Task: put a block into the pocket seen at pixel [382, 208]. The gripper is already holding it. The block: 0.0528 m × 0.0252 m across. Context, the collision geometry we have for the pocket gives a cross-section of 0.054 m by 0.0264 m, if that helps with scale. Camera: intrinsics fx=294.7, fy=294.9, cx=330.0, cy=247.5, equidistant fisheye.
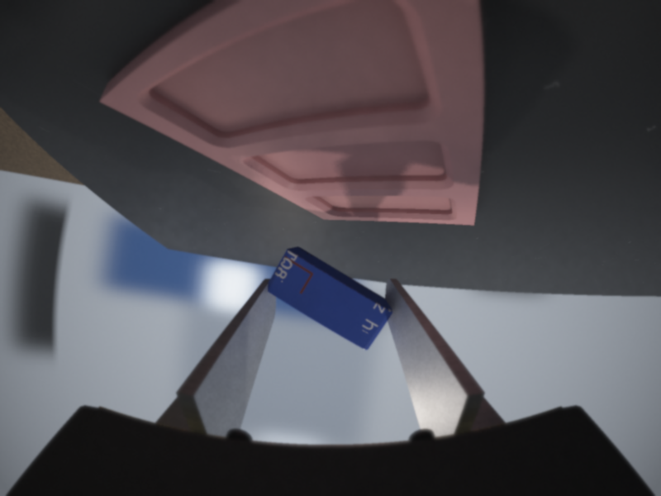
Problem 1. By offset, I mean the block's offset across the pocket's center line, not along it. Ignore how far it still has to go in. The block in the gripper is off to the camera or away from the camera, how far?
Away from the camera, 21 mm.
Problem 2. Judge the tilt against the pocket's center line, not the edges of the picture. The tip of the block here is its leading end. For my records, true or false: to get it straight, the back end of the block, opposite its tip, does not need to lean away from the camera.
True
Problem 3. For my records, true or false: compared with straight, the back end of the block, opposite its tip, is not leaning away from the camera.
False
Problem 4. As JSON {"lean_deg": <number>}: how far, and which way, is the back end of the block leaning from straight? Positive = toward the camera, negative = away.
{"lean_deg": -10}
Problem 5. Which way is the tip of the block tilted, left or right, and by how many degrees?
Right, 24 degrees
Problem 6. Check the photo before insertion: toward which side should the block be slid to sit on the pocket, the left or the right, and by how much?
The right, 14 mm
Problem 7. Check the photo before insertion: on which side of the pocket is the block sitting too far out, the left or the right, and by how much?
The left, 14 mm
